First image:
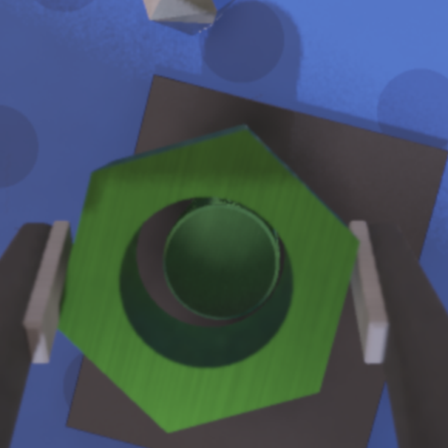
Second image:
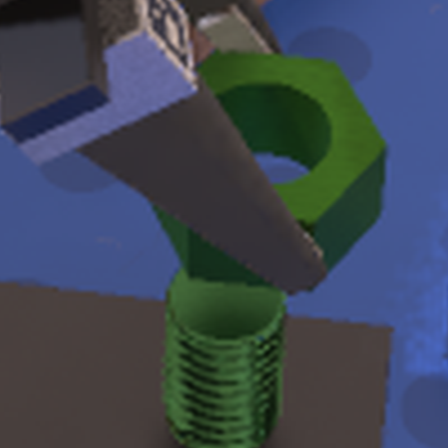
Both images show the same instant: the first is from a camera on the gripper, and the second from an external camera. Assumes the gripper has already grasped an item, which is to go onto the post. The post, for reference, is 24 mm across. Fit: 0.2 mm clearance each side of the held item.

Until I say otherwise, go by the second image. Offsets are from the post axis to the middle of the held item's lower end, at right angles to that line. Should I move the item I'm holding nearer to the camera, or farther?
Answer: I should move it nearer.
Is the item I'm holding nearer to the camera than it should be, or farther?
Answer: It's farther than it should be.
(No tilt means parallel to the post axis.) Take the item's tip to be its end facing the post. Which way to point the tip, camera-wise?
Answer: Toward the camera.
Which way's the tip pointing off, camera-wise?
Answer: Away from the camera.
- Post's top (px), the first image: (220, 262)
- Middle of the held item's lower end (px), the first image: (210, 254)
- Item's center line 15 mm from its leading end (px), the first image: (207, 274)
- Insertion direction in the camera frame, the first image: [0.03, -0.07, 1.00]
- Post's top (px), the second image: (226, 295)
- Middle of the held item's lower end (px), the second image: (262, 204)
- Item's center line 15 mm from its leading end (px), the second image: (263, 151)
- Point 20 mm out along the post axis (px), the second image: (228, 227)
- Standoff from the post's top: 2.5 cm
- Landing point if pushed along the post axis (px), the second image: (257, 291)
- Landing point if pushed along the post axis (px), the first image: (218, 231)
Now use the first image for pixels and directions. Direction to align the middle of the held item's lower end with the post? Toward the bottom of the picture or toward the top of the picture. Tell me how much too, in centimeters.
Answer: 0.6 cm down
